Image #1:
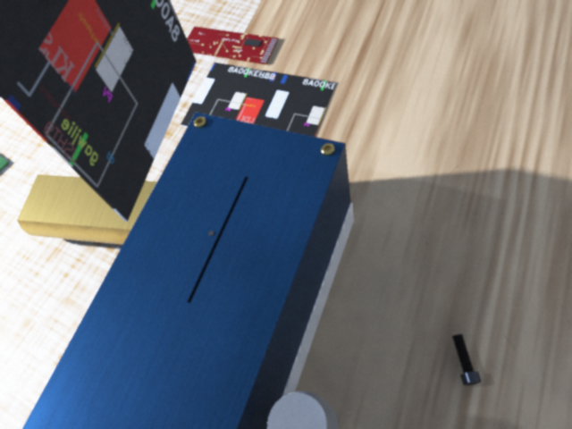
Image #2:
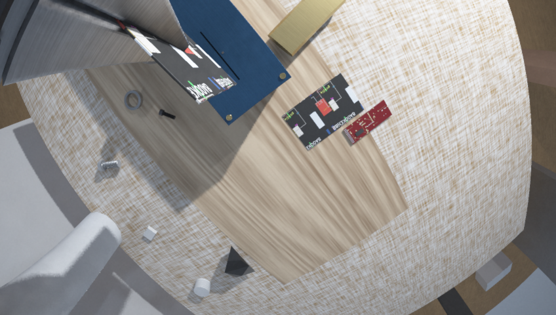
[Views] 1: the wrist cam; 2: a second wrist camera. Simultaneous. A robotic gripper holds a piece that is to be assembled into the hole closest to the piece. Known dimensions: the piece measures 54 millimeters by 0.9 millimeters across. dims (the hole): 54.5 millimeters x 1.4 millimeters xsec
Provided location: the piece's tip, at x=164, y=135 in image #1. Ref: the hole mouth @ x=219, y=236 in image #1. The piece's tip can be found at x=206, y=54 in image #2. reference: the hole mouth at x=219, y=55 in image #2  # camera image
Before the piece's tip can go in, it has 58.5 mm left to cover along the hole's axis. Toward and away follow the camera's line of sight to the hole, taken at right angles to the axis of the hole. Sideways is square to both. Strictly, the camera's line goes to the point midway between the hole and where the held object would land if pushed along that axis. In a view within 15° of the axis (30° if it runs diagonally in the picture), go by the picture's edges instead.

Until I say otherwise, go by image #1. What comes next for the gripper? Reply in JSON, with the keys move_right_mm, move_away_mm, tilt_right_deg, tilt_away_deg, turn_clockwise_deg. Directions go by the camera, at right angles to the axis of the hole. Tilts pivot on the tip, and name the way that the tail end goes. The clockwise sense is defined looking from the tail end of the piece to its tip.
{"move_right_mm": -2.5, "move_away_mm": -2.2, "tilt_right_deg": 0, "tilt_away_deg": 0, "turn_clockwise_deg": 6}
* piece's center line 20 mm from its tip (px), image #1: x=132, y=84
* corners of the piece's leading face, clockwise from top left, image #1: x=192, y=65, x=195, y=65, x=130, y=217, x=127, y=216
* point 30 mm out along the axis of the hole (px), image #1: x=193, y=196
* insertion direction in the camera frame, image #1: [0.16, 0.46, 0.87]
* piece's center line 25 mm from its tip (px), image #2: x=194, y=51
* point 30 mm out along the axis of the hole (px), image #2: x=212, y=53
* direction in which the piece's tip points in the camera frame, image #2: [-0.04, -0.35, 0.94]
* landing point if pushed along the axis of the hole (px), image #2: x=222, y=58
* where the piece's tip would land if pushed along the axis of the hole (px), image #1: x=222, y=228
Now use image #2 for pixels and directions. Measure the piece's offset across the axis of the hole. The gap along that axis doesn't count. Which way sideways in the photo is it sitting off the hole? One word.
right
